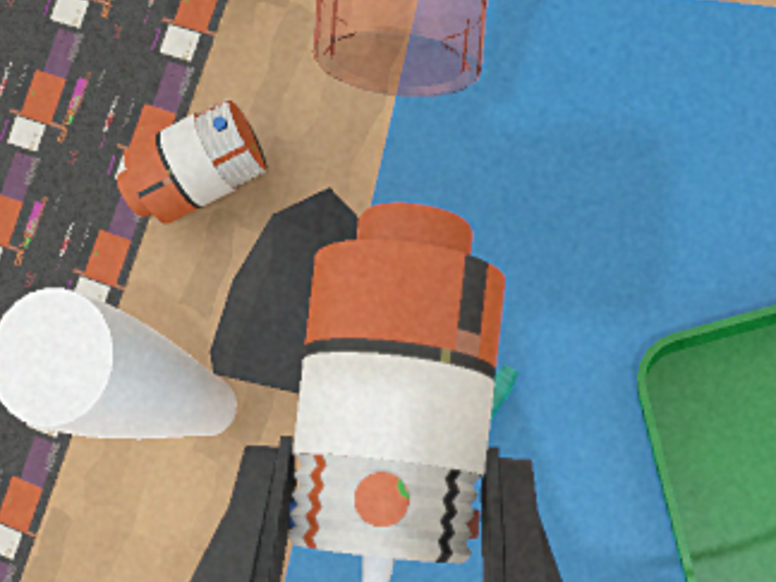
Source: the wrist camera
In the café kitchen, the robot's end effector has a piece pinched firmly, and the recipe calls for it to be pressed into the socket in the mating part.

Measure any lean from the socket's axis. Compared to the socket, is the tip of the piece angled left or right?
Right.
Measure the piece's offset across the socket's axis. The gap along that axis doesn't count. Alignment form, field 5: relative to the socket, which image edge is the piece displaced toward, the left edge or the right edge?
Right edge
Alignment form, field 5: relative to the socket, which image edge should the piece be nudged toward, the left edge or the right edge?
Left edge
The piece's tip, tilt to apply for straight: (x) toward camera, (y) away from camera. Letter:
x
